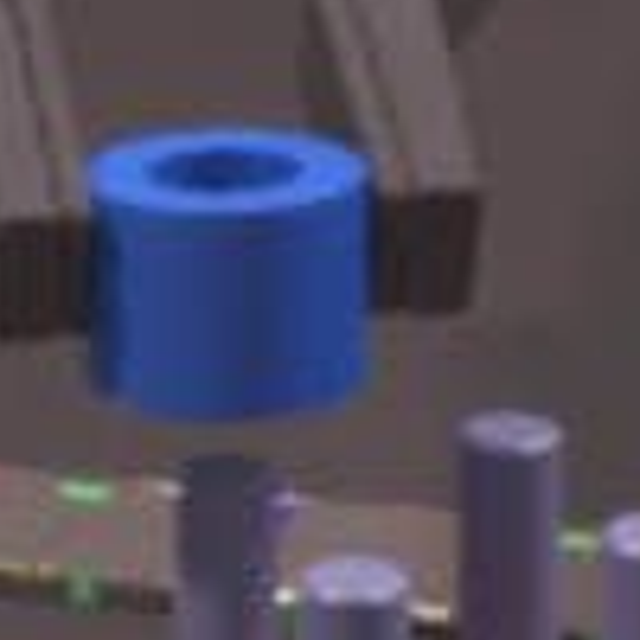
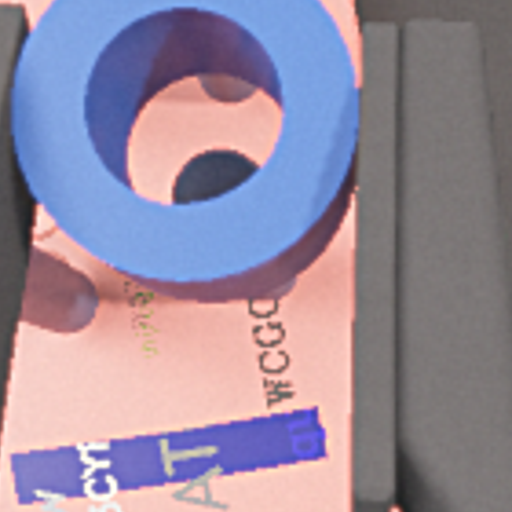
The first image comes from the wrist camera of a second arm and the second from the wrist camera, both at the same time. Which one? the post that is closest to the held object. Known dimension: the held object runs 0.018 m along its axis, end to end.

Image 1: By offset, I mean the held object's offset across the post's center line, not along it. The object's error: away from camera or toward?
Toward the camera.
